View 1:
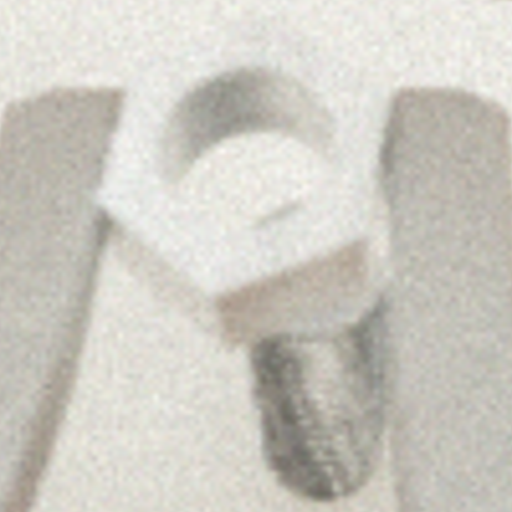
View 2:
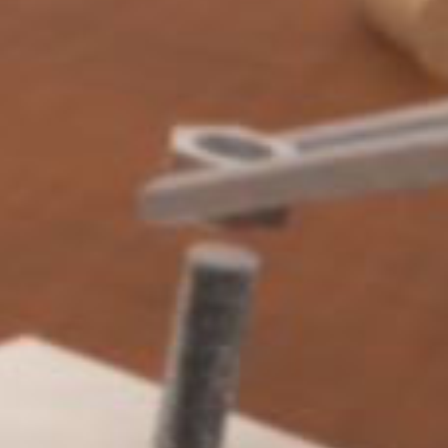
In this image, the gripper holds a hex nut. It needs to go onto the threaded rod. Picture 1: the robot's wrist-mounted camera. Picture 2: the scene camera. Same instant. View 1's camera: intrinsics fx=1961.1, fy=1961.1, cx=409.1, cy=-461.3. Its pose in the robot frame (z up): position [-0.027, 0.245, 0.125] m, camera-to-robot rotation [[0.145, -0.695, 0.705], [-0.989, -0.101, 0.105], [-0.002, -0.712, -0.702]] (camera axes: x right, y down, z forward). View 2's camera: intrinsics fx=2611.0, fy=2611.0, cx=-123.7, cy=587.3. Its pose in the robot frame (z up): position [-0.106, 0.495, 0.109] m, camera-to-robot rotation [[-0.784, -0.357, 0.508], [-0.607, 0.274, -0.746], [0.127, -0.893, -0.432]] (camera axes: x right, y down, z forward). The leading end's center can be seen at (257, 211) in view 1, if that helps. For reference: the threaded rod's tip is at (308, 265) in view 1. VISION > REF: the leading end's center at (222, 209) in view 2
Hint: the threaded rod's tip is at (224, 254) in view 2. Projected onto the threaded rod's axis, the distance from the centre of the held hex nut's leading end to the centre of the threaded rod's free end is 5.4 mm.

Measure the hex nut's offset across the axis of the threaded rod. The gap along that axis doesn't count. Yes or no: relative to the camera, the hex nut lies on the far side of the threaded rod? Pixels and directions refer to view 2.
No

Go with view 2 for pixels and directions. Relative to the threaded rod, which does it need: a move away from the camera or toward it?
away

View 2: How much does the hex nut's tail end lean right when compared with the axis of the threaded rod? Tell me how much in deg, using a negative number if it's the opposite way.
0.0
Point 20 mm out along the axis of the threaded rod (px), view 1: (291, 66)
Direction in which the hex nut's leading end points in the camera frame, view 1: [0.02, 0.71, 0.71]
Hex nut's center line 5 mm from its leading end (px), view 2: (231, 164)
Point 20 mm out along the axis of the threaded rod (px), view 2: (260, 70)
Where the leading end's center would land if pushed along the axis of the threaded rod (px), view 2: (212, 259)
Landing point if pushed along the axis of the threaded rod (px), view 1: (263, 259)

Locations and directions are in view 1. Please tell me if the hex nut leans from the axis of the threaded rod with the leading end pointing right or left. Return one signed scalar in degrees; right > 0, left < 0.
1.3
